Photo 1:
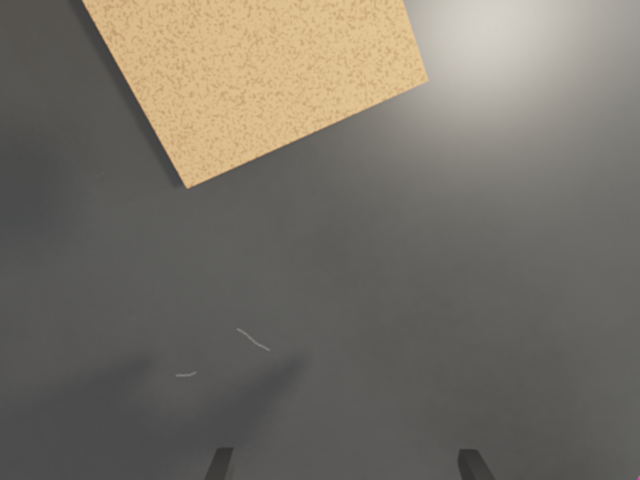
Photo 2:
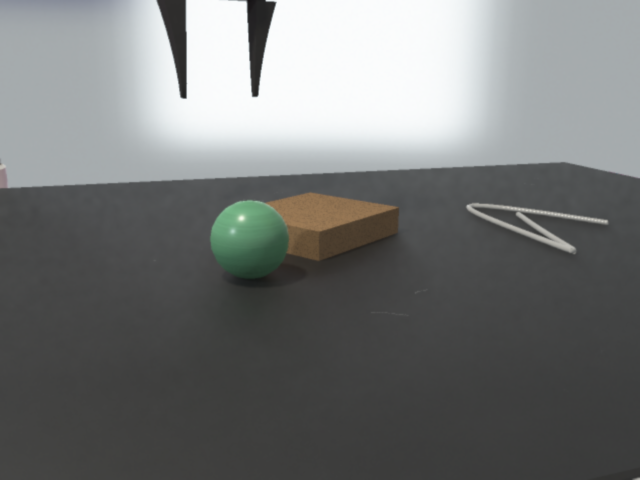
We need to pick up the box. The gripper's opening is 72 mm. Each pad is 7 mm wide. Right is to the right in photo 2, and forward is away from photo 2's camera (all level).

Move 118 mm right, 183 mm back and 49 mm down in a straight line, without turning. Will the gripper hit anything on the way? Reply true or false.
false
